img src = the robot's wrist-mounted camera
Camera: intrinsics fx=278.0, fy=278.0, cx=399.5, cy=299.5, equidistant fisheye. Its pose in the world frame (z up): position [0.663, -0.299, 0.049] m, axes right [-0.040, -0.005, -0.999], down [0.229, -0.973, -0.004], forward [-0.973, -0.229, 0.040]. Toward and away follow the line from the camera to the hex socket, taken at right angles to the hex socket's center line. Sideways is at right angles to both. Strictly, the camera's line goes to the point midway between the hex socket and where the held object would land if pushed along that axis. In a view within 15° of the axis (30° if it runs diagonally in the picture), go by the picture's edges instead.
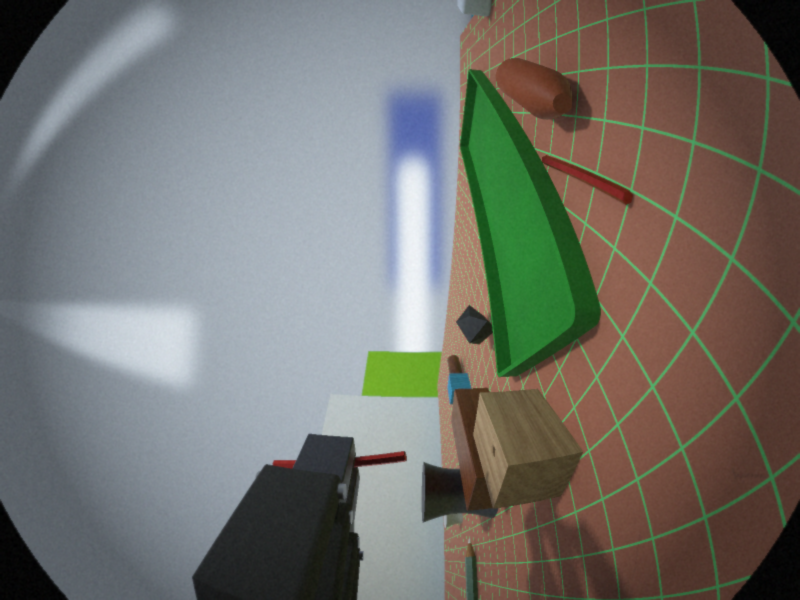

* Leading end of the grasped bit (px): (406, 456)
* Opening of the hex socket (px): (493, 451)
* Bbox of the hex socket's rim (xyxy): [491, 445, 494, 457]
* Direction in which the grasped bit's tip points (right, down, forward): [0.97, -0.22, -0.07]
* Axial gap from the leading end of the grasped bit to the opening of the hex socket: 34.2 mm
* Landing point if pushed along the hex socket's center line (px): (493, 452)

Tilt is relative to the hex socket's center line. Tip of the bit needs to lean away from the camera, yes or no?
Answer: Yes

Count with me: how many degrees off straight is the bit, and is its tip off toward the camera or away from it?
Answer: 8 degrees, toward the camera.

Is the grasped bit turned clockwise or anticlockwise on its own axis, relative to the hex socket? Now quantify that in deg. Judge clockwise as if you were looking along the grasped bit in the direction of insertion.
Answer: Unclear from this view: somewhere between 26° clockwise and 15° anticlockwise. A closer look or another angle would help.

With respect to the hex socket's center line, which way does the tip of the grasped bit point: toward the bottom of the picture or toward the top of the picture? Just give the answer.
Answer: Up

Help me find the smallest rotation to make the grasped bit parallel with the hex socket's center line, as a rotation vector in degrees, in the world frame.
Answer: [-13, -1, 0]

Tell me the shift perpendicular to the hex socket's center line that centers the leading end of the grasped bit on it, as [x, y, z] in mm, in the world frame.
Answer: [-0.1, 0.6, 0.0]
